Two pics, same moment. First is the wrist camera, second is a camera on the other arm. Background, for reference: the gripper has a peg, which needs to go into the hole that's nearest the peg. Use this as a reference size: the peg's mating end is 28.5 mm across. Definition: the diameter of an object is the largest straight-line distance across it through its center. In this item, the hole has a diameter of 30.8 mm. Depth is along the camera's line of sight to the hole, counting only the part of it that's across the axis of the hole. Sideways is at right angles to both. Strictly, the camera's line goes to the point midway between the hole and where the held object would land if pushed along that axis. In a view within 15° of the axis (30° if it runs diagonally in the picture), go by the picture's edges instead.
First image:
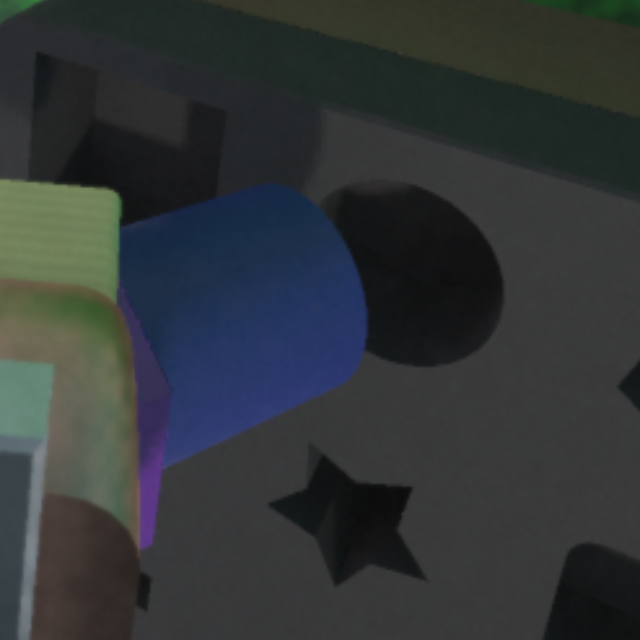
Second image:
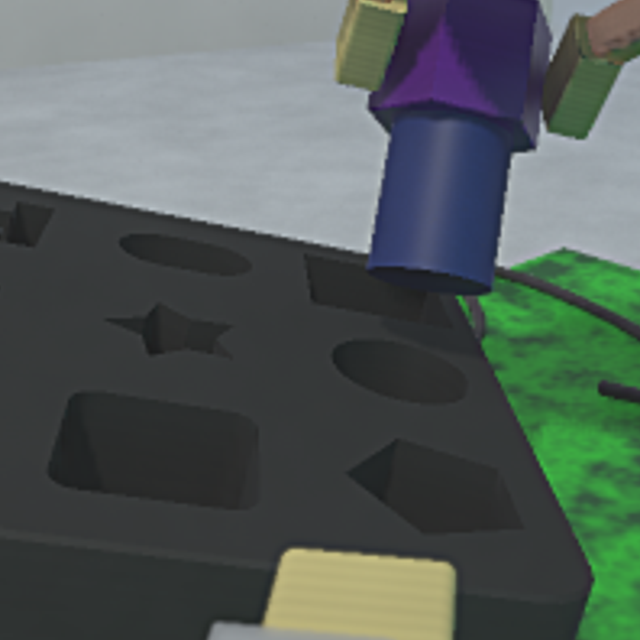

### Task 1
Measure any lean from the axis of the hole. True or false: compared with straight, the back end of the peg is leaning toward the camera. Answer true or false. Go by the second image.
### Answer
false
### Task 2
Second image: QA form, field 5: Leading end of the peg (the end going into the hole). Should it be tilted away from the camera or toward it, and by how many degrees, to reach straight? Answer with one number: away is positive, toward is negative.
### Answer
27.5°
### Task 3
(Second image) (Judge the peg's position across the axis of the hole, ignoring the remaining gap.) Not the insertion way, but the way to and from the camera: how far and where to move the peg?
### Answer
12.1 mm closer to the camera
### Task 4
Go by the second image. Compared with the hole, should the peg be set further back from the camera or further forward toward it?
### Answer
Further forward
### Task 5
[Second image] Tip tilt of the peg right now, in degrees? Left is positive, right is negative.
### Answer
-6.2°
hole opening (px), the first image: (397, 274)
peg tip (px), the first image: (290, 284)
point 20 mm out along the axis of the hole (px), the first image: (361, 350)
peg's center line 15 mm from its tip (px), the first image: (207, 316)
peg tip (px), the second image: (429, 281)
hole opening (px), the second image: (401, 370)
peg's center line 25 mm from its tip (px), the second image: (446, 174)
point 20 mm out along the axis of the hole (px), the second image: (424, 284)
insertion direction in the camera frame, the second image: [-0.26, 0.94, 0.22]
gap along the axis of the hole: 17.0 mm
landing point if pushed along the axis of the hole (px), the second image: (410, 351)
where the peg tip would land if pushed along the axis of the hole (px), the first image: (327, 227)
